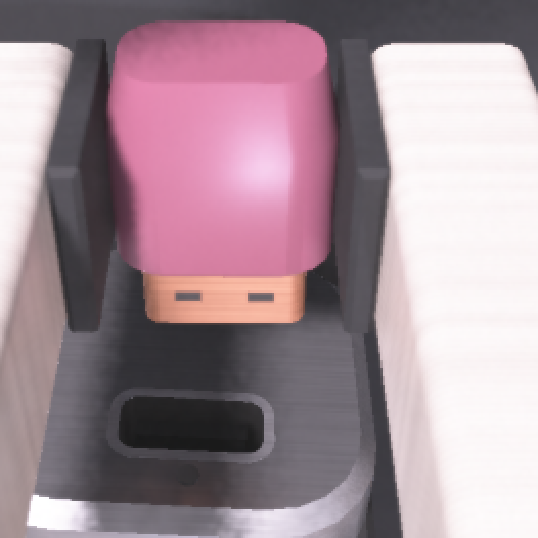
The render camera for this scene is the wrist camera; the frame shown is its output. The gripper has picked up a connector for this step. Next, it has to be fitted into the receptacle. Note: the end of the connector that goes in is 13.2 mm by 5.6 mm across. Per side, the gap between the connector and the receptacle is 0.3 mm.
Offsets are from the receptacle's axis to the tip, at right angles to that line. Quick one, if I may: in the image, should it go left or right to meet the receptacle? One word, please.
left

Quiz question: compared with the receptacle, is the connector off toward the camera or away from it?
Toward it

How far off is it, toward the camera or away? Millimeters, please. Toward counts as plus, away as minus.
+2.6 mm

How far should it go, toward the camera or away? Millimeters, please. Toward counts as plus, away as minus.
-2.6 mm

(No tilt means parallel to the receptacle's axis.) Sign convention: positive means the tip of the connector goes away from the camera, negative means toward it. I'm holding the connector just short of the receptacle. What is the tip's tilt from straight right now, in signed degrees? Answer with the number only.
5

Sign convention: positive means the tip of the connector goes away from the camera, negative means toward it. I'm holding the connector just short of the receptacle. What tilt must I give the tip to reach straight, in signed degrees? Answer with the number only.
-5

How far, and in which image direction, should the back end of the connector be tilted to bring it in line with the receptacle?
3° to the right

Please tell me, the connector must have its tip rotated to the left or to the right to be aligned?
To the left.

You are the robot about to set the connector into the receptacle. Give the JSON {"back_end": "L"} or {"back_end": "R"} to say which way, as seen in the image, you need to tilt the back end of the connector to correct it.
{"back_end": "R"}
